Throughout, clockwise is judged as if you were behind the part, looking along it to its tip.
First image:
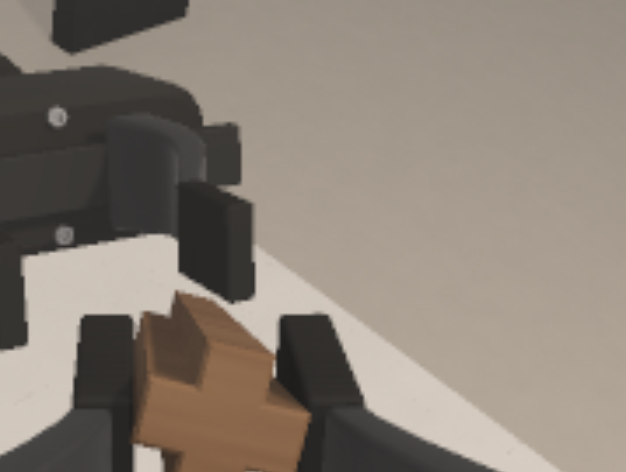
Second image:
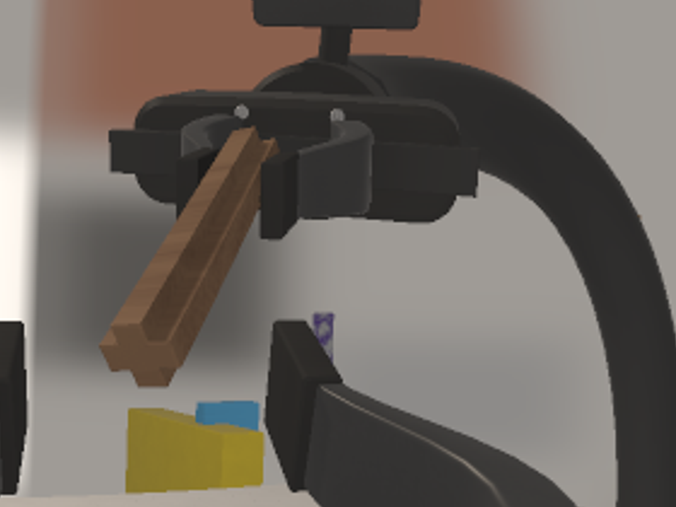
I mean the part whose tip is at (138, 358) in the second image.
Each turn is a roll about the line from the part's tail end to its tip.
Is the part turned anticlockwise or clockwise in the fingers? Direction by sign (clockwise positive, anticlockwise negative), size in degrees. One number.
13.9

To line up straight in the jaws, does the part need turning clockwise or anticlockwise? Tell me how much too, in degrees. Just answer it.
anticlockwise, 13.9°
